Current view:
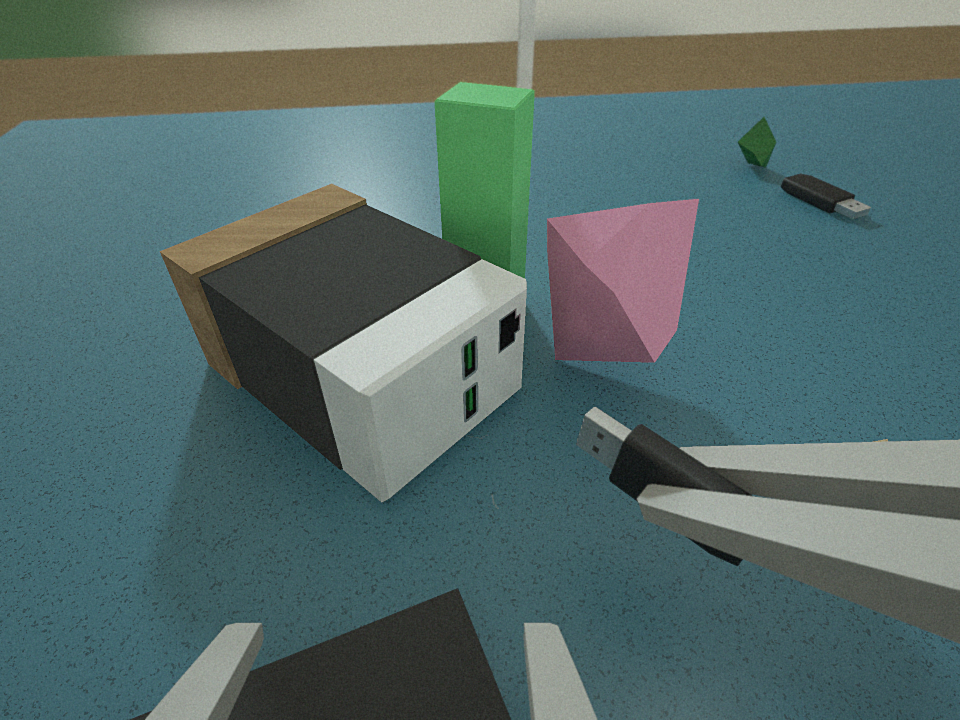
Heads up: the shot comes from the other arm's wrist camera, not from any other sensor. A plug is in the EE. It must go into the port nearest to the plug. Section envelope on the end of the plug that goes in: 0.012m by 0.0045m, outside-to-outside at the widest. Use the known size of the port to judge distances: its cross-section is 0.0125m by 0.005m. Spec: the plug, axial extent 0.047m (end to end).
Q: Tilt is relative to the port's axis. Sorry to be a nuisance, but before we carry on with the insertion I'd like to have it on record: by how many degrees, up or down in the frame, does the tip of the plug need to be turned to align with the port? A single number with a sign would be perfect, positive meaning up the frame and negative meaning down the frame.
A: -4.2°

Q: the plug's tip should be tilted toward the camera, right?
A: no
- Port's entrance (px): (469, 358)
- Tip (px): (584, 425)
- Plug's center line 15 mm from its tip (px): (633, 459)
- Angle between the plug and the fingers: 34.4 deg
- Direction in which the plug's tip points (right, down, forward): [-0.73, -0.51, 0.46]
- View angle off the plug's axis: 74.8 deg
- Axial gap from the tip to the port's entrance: 40.7 mm
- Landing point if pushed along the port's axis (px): (469, 358)
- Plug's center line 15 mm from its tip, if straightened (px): (635, 455)
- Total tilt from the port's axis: 5.0 deg
